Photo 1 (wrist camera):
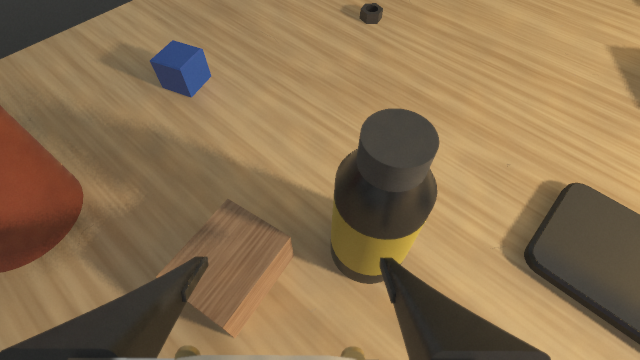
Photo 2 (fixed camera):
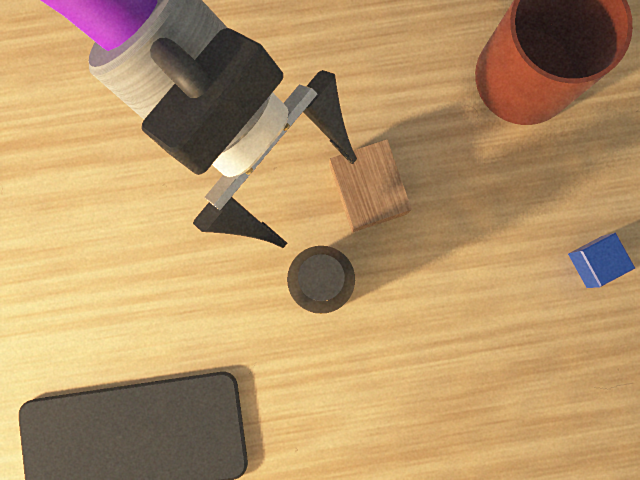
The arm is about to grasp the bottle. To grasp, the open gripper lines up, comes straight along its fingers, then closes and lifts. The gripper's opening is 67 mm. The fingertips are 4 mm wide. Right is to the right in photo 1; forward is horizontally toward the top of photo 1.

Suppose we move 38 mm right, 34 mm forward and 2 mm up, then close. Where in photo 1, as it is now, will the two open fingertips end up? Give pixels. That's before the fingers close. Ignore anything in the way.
(308, 185) and (459, 186)

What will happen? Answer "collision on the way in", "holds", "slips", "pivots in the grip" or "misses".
holds

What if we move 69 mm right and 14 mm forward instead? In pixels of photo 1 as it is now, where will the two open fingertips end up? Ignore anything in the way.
(381, 228) and (543, 228)

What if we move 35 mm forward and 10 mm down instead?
(227, 197) and (369, 198)

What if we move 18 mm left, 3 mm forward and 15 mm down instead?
(177, 266) and (332, 267)

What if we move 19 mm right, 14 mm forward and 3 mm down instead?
(261, 230) and (420, 231)
